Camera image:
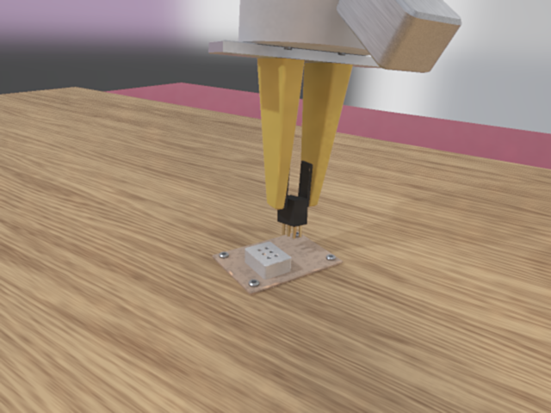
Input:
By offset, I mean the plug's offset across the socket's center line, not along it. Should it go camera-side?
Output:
Yes.

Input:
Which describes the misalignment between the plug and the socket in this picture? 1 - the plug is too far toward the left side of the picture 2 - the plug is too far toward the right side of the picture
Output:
2

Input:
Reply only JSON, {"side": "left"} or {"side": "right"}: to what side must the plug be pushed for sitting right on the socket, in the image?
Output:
{"side": "left"}

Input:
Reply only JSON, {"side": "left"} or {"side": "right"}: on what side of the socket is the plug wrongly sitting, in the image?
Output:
{"side": "right"}

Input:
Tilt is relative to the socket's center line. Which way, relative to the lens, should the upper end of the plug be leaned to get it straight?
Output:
Toward the lens

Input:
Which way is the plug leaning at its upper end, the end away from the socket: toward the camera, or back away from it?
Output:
Back away from it

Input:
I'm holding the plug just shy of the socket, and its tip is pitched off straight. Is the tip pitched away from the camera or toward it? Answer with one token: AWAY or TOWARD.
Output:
TOWARD
